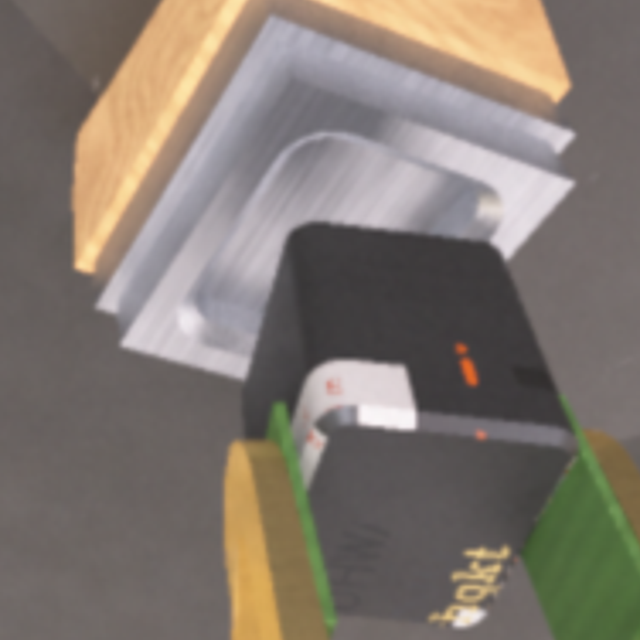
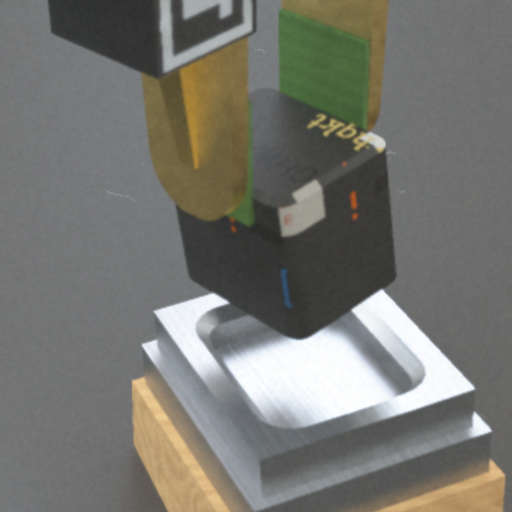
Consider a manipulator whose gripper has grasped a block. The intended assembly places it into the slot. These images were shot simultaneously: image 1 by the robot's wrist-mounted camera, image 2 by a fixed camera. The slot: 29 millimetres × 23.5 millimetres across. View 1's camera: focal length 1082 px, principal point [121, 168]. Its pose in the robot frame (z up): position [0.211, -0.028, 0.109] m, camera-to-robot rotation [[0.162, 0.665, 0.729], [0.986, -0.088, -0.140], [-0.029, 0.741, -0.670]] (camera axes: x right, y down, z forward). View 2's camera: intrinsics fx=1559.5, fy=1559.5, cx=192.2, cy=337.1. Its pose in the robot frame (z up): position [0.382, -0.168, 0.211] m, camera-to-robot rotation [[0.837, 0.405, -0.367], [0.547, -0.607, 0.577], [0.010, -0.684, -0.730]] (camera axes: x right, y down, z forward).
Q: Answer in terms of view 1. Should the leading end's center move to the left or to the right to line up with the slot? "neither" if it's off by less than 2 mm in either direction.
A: neither

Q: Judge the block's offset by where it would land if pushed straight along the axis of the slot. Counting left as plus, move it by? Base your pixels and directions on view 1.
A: 0.9 mm
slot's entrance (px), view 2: [307, 348]
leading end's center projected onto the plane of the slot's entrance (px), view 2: [293, 341]
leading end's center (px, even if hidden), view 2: [291, 279]

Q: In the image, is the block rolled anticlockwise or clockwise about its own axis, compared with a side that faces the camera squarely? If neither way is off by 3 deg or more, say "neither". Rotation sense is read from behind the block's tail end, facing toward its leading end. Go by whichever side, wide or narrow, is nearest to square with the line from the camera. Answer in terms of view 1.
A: clockwise

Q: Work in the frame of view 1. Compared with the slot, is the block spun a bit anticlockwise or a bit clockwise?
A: anticlockwise

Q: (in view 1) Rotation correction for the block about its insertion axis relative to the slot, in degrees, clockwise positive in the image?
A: +16.7
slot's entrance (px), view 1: [336, 268]
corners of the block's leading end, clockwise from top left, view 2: [190, 278], [283, 221], [395, 280], [300, 344]
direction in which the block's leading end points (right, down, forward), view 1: [0.03, -0.58, 0.81]
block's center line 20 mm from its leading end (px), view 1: [399, 489]
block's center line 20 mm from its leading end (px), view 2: [276, 166]
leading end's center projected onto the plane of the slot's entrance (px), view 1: [339, 249]

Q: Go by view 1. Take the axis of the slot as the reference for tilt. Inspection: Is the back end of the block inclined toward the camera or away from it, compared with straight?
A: The back end is inclined 3.8° toward the camera.

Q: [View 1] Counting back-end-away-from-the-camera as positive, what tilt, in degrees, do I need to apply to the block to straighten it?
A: 3.8 degrees
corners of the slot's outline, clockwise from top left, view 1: [311, 138], [500, 205], [356, 375], [183, 326]
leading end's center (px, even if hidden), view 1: [363, 326]

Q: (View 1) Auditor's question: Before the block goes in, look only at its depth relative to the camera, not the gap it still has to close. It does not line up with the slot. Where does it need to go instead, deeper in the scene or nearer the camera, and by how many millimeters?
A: Deeper in the scene, 2.6 mm
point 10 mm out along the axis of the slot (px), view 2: [306, 294]

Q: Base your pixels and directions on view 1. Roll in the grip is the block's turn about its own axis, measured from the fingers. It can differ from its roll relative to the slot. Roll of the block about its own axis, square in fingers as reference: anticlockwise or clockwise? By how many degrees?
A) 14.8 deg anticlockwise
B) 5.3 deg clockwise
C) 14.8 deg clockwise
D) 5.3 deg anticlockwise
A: B
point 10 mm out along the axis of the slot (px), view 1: [356, 334]

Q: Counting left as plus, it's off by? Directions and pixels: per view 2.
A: 2.1 mm

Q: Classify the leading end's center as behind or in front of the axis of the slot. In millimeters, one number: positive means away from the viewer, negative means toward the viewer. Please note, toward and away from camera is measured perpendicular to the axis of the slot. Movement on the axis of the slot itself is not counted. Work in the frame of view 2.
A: +1.8
